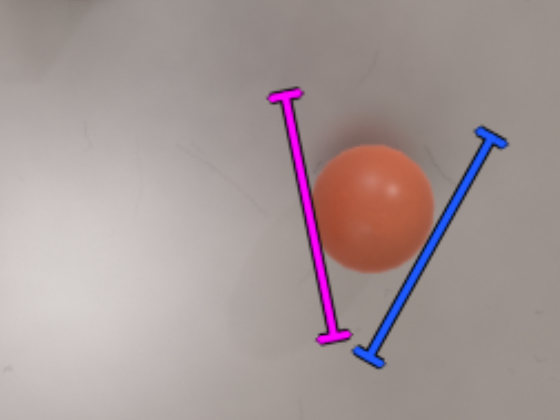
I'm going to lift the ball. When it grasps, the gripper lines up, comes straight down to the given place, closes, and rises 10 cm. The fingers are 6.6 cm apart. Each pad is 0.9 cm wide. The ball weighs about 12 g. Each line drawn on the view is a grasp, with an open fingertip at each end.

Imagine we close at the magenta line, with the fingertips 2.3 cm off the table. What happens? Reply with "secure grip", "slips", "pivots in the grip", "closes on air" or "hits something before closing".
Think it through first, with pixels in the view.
Open fingertips: (285, 95) and (334, 337)
Way in: clear.
The fingers overlap it by 0.6 cm from their tips.
They meet a corner or a slope.
That's too steep for friction to hold.
Answer: slips
